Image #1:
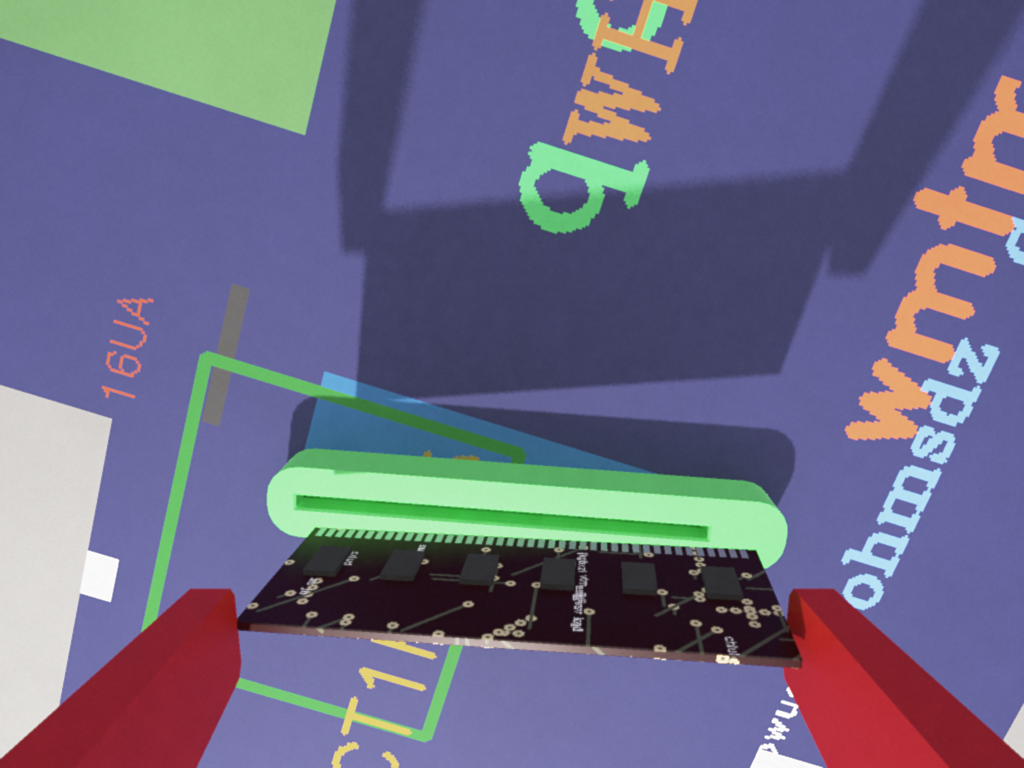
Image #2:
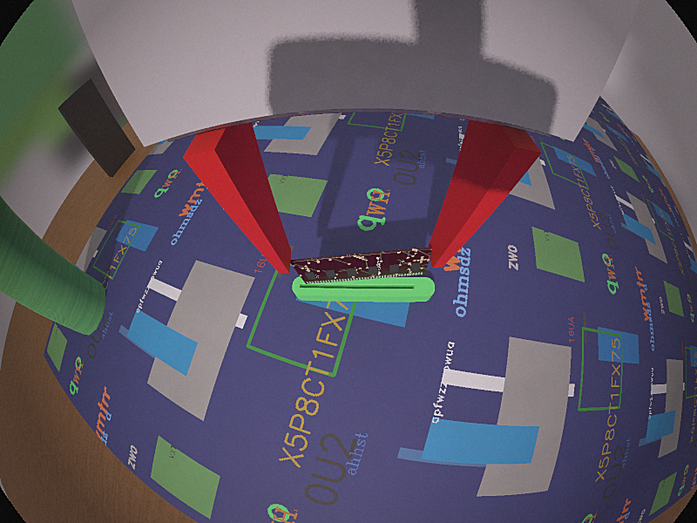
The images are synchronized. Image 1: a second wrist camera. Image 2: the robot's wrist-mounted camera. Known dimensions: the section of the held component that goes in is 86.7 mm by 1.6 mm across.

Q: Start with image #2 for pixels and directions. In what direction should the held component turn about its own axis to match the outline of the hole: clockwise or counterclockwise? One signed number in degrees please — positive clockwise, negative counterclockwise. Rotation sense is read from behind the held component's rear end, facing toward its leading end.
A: 4

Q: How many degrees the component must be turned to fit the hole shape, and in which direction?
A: 4° clockwise

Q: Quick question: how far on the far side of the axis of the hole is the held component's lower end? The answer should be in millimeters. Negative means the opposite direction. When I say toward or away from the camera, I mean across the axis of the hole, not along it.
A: 1

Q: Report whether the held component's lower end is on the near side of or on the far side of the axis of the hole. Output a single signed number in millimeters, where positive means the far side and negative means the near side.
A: 1
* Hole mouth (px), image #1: [501, 517]
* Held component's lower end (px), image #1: [528, 541]
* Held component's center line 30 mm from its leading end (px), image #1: [510, 624]
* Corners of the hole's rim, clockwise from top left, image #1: [299, 495], [705, 526], [703, 539], [299, 508]
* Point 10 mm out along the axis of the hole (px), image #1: [498, 538]
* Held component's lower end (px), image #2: [364, 278]
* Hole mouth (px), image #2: [356, 286]
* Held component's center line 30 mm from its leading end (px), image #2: [360, 258]
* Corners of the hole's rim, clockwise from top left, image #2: [301, 283], [413, 284], [413, 288], [300, 287]
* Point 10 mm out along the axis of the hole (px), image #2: [356, 281]
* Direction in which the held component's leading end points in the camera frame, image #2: [0.13, 0.44, 0.89]
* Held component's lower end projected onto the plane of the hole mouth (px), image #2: [364, 285]
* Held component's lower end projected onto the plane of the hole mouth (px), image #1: [529, 515]
